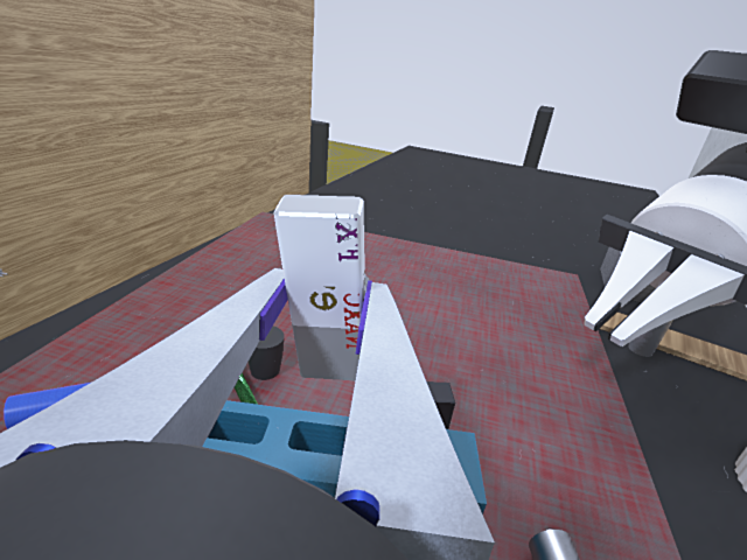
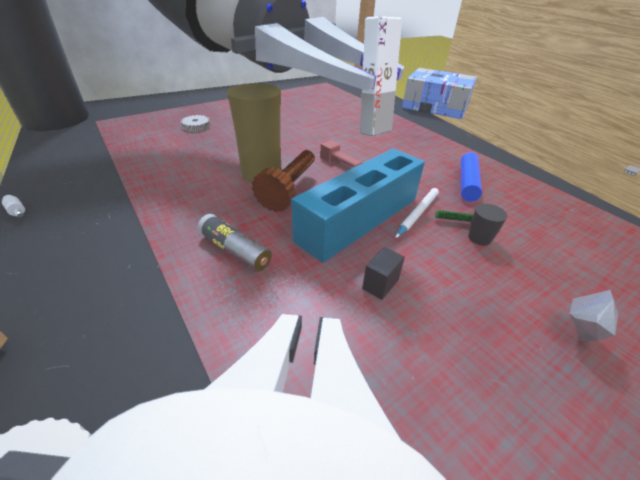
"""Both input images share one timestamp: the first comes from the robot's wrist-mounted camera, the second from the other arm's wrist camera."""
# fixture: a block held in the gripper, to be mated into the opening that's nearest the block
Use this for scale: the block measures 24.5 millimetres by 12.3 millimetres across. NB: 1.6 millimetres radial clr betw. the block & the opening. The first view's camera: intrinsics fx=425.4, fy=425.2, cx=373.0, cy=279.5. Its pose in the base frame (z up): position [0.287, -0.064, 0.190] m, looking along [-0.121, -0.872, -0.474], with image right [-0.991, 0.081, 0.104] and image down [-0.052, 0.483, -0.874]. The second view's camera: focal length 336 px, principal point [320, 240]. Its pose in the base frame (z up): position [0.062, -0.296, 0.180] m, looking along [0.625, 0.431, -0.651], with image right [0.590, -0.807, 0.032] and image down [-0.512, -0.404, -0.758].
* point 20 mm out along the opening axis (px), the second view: [374, 155]
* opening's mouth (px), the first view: [322, 438]

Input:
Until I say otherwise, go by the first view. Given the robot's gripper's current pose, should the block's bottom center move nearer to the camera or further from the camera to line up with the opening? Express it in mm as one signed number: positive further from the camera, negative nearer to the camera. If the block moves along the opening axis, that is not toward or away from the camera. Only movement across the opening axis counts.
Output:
0.2
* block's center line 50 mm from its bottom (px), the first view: [324, 261]

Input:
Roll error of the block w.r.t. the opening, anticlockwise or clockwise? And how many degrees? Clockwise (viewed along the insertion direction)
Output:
0 deg
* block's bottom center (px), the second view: [376, 132]
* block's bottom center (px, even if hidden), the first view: [334, 368]

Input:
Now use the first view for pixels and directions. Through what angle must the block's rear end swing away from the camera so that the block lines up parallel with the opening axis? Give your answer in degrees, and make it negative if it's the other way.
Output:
8
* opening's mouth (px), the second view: [371, 178]
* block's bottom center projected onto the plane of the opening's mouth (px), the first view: [328, 438]

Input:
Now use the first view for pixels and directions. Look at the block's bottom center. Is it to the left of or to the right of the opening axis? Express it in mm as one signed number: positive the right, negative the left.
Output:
2.7
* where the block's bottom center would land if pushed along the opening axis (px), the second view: [369, 179]
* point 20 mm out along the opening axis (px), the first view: [324, 403]
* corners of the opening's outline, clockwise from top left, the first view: [294, 420], [356, 428], [352, 457], [286, 448]

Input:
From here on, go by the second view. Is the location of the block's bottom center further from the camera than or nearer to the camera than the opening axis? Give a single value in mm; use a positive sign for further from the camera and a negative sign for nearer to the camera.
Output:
-2.3

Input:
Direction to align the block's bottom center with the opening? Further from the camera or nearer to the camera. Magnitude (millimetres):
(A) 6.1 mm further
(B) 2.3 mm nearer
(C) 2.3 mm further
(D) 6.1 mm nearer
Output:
C

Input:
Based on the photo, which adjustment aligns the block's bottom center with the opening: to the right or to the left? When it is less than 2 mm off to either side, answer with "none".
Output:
none
